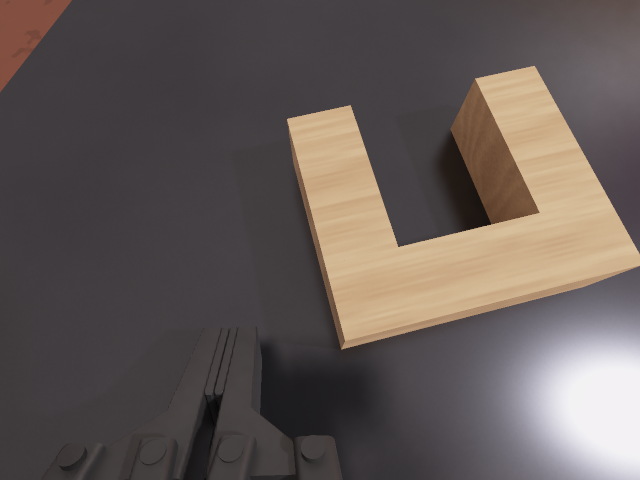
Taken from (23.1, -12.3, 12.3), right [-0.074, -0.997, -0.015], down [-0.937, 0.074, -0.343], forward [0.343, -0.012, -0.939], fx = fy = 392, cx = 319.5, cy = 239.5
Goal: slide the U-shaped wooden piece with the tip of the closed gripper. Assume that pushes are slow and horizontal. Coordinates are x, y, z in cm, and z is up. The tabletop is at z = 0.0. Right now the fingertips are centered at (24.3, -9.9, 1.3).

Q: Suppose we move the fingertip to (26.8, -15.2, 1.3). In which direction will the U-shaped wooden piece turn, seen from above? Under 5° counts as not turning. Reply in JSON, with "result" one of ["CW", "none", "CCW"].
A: {"result": "none"}
